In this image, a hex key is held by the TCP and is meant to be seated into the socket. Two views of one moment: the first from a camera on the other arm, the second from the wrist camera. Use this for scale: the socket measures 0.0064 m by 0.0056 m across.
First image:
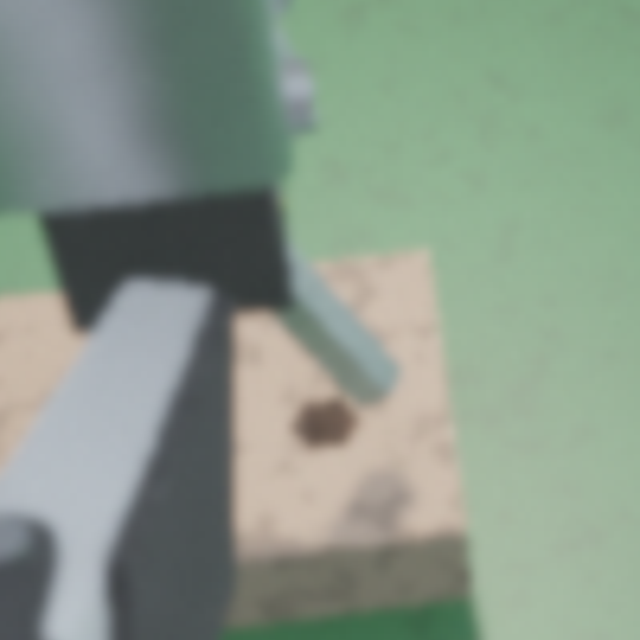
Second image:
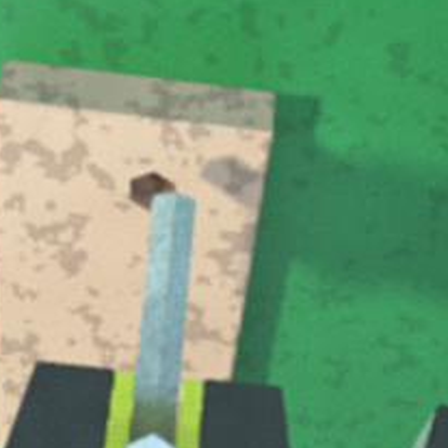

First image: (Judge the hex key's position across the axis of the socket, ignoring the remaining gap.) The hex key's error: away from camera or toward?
Toward the camera.
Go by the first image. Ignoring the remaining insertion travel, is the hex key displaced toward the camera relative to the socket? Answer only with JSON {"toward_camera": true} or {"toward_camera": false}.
{"toward_camera": true}
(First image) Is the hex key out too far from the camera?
No
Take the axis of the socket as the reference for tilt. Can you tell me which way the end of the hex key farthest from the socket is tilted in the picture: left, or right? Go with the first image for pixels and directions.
Left
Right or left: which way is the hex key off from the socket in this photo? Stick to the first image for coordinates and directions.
It's off to the right.
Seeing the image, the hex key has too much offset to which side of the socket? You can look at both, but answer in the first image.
The right
